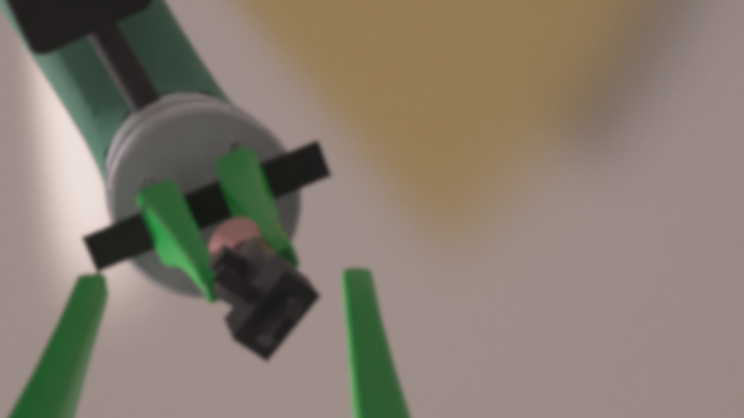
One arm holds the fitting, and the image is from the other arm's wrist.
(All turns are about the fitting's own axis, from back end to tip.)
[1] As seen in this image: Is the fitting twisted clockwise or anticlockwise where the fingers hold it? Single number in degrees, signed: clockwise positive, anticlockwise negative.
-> -31.1

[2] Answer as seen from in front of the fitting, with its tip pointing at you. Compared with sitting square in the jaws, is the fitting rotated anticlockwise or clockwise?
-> Anticlockwise

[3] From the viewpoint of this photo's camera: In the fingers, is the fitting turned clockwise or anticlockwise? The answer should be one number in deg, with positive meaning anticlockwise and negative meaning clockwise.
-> 31.1

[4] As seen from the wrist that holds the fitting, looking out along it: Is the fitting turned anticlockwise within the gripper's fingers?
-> No
